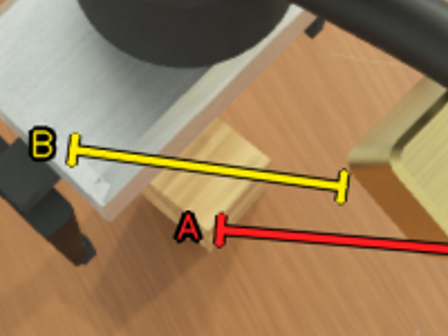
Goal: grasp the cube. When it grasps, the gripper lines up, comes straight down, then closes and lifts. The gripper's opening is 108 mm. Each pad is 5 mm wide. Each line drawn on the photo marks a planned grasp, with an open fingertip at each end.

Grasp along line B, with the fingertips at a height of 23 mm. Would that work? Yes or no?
Yes
